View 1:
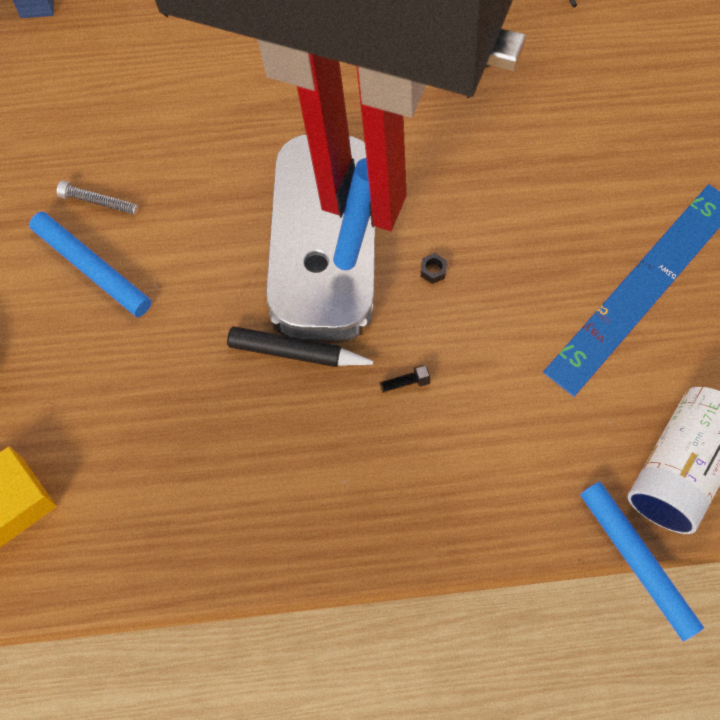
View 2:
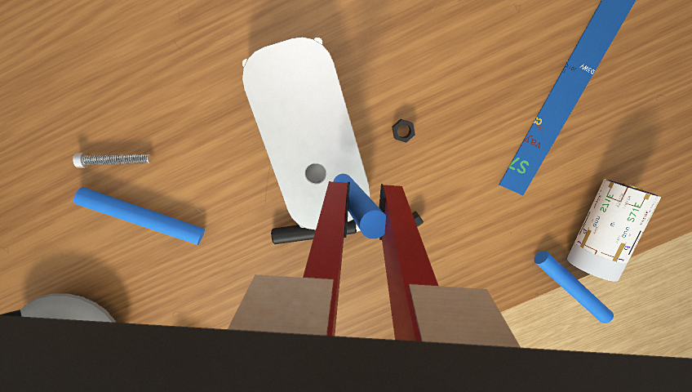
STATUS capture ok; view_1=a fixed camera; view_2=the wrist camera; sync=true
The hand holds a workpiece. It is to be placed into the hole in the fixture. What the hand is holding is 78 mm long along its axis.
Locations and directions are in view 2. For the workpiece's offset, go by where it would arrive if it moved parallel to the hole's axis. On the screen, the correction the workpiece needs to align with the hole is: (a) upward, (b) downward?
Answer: (a) upward
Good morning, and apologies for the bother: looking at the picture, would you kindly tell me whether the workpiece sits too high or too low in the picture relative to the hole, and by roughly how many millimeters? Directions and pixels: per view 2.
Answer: Too low, by 2.5 mm
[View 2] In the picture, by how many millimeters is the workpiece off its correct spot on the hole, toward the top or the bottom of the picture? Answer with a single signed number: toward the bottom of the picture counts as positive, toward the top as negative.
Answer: +2.5 mm
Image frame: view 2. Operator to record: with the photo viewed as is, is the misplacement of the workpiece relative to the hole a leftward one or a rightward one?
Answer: Rightward
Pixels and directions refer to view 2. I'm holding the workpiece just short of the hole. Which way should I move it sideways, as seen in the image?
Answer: Left.
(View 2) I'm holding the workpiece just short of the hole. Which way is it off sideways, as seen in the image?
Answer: Right.
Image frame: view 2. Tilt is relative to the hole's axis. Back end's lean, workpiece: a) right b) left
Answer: a
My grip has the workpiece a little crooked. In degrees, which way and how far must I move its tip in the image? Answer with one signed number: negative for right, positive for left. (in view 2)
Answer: -6.8°
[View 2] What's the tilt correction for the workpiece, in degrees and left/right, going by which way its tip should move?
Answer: 6.8° right
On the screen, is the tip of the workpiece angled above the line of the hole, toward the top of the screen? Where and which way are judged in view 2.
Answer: No
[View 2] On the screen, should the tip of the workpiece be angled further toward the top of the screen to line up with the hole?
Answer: Yes
